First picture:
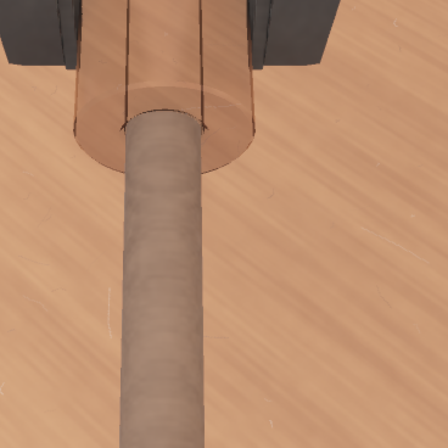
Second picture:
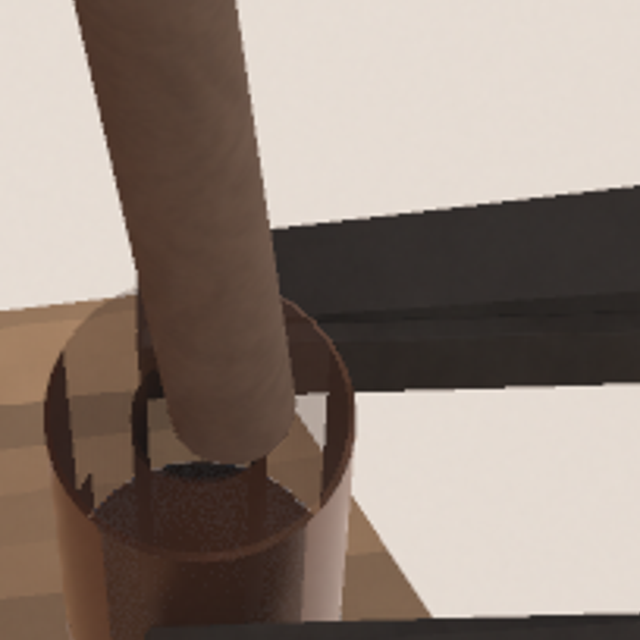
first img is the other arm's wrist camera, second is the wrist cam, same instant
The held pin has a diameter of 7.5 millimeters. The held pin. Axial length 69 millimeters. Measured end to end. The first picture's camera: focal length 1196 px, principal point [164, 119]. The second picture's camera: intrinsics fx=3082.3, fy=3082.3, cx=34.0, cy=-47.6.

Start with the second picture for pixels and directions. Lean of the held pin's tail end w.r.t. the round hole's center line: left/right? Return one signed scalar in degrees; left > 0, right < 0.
5
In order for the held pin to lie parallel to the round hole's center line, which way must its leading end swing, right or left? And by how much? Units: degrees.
Left, 5°
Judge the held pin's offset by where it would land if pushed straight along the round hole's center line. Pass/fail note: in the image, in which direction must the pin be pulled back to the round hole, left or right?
Left
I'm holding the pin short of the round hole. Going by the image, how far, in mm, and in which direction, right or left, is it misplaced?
2 mm, right
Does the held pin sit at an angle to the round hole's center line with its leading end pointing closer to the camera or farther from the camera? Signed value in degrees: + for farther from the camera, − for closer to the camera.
0
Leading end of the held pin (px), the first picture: [163, 128]
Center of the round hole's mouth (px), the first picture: [164, 135]
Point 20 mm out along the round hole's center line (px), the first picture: [164, 319]
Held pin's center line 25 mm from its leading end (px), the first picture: [162, 375]
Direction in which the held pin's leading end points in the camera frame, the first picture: [0.00, -0.88, 0.47]
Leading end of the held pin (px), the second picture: [232, 405]
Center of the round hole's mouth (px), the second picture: [199, 411]
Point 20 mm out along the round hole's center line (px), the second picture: [196, 255]
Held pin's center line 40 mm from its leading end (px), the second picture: [166, 57]
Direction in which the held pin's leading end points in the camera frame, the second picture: [0.13, 0.54, 0.83]
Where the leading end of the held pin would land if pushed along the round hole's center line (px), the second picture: [232, 409]
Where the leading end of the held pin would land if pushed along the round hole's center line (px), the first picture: [163, 125]
